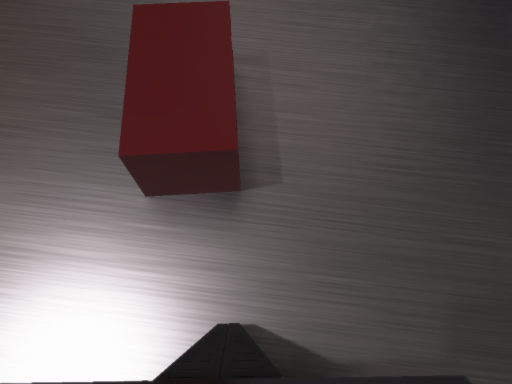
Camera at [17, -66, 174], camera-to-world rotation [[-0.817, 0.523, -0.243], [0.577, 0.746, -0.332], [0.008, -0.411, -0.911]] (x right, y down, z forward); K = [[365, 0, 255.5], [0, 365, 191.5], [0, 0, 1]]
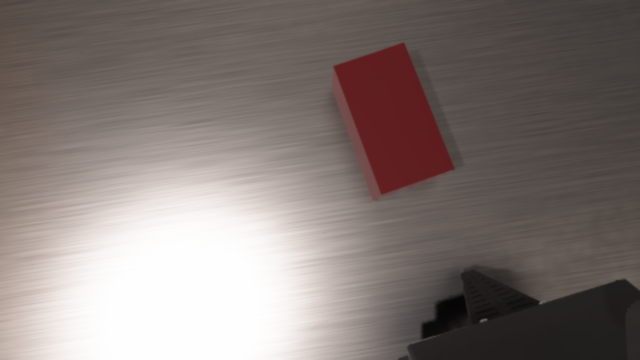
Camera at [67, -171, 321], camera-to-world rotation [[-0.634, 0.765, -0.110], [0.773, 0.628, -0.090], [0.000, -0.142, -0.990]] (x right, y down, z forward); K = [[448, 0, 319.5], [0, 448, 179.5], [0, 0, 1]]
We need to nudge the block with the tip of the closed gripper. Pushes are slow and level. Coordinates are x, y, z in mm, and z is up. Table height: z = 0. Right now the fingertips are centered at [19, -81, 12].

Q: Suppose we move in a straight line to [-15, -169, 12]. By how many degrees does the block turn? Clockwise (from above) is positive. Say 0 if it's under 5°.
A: 0

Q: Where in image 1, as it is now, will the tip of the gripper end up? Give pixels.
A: [190, 141]
